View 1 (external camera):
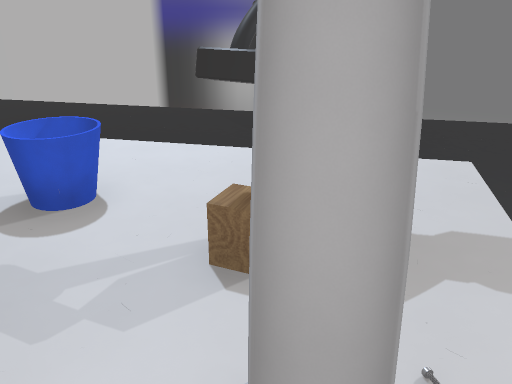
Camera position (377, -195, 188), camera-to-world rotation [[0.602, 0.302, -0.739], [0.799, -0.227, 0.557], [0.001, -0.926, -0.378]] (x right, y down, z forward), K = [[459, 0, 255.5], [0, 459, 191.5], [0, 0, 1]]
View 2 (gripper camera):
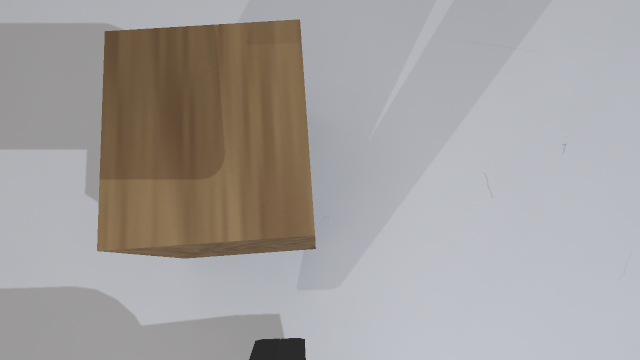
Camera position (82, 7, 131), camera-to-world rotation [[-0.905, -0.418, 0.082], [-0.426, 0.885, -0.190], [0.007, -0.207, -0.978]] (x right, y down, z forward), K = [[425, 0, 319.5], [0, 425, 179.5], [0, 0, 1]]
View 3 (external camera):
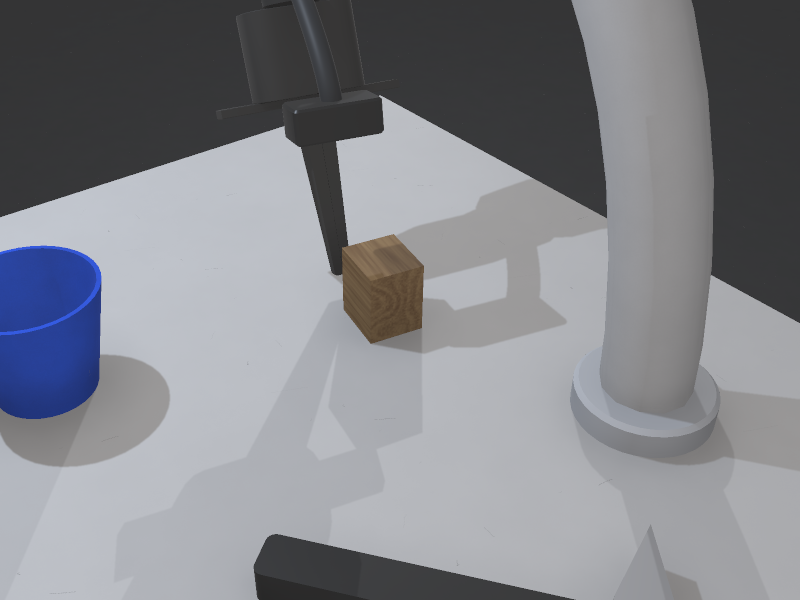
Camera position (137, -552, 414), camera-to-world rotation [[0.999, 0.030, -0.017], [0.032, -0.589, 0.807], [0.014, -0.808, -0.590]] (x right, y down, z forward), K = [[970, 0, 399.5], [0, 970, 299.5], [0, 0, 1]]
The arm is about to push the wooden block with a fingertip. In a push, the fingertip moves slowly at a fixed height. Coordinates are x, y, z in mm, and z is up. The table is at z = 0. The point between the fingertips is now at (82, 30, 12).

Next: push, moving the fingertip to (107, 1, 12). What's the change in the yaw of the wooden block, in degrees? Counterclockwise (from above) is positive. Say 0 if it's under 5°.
0

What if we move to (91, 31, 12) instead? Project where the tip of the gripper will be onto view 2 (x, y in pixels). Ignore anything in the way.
(249, 338)
